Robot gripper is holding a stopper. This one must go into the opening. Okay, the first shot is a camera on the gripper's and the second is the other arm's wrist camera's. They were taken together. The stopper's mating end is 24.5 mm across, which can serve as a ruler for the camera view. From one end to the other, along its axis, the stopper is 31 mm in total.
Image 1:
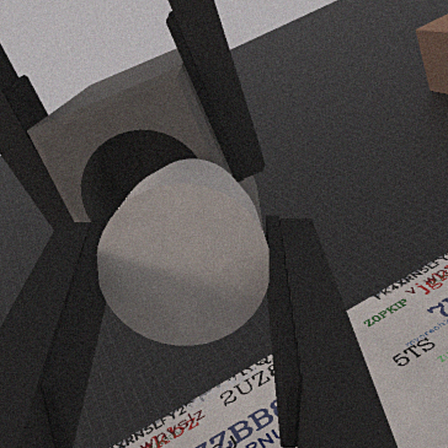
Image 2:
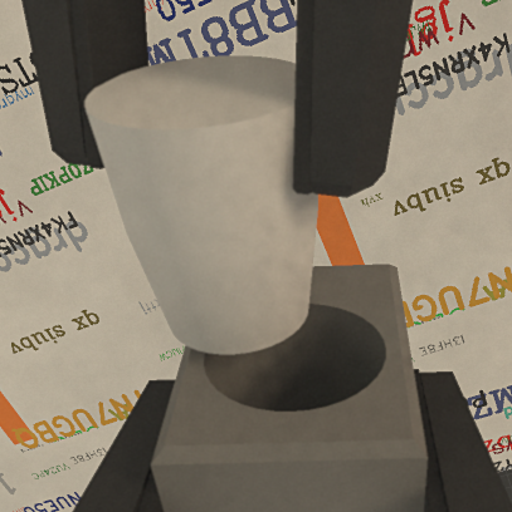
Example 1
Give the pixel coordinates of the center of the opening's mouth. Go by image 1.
[145, 192]
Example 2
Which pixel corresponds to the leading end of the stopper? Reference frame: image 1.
[193, 208]
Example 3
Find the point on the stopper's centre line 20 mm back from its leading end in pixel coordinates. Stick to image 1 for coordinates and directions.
[187, 243]
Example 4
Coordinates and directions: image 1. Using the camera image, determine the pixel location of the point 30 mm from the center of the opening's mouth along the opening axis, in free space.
[122, 250]
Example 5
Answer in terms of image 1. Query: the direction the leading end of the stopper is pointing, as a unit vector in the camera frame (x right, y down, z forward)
[-0.01, -0.29, 0.96]
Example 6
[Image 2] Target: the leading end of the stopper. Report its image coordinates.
[239, 311]
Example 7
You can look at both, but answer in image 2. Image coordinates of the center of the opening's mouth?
[295, 352]
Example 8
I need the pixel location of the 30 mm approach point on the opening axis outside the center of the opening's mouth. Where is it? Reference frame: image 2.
[276, 134]
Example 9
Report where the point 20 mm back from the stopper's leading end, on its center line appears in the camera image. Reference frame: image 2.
[217, 178]
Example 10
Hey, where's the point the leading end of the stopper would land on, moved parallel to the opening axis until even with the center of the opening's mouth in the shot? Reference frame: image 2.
[242, 330]
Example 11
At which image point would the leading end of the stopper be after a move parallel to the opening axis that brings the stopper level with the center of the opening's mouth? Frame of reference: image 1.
[194, 203]
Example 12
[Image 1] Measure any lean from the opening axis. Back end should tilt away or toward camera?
away
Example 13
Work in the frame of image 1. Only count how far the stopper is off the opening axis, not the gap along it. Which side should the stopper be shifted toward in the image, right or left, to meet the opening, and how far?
Left, 10 mm
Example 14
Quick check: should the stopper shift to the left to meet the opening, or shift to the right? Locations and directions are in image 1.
It should shift to the left.
